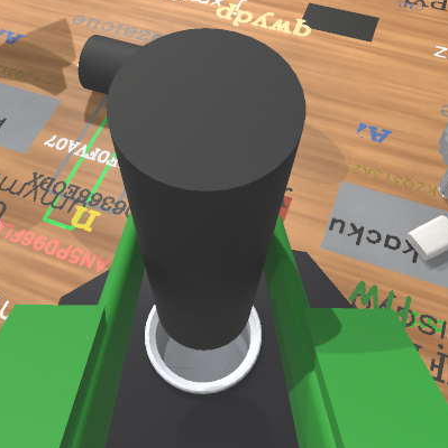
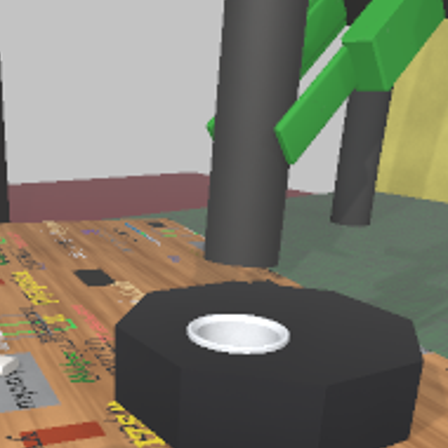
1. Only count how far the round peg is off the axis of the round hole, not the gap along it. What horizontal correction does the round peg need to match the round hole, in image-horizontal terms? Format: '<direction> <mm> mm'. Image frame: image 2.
right 1 mm

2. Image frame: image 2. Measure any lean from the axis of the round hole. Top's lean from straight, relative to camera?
6° away from the camera.

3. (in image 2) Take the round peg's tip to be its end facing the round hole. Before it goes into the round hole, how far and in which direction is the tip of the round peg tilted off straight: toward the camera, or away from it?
6° toward the camera

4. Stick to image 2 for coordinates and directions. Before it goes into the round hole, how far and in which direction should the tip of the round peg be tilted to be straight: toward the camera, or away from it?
6° away from the camera

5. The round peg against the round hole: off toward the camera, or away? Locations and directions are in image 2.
away

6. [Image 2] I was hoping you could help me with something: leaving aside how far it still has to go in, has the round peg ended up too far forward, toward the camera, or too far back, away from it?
back

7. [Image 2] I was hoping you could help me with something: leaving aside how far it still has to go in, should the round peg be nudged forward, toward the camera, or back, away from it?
forward
